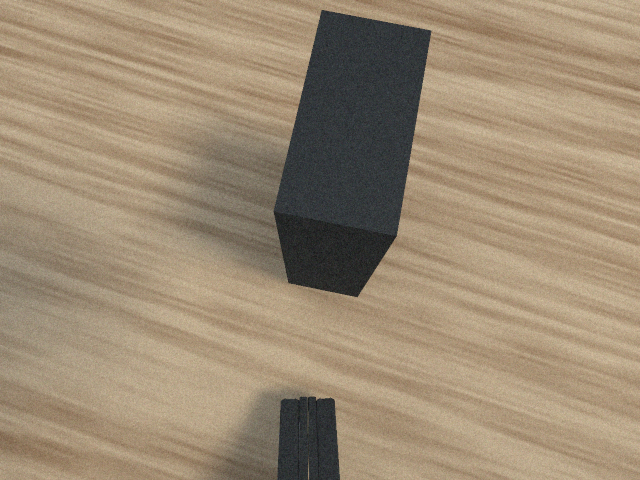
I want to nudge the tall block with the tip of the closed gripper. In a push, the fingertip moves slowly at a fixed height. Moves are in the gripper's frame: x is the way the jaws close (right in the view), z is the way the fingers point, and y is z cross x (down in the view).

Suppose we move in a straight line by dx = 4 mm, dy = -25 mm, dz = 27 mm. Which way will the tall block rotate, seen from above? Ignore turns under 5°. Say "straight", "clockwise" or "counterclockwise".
straight

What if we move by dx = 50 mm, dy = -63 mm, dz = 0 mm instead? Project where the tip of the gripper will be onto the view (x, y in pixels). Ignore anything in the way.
(568, 193)

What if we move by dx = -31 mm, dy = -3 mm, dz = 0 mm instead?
(182, 410)

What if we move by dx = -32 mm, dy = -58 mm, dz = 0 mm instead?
(140, 220)
